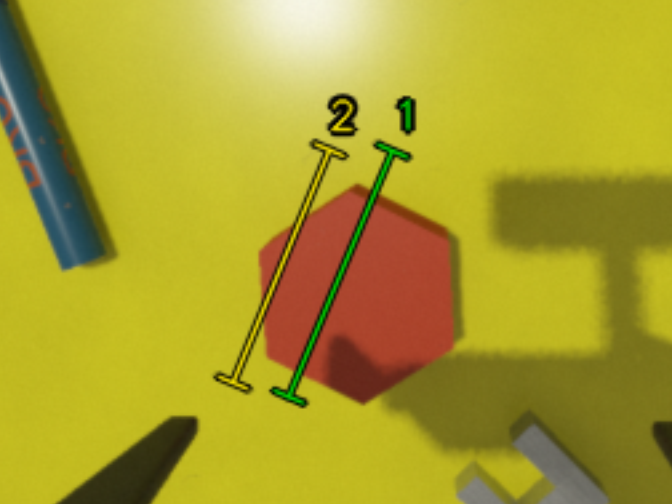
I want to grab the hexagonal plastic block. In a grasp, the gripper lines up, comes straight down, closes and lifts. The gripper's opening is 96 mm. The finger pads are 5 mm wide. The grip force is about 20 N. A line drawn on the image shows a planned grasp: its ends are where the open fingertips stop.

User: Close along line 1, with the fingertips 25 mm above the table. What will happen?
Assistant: The fingers miss it, and close on air.
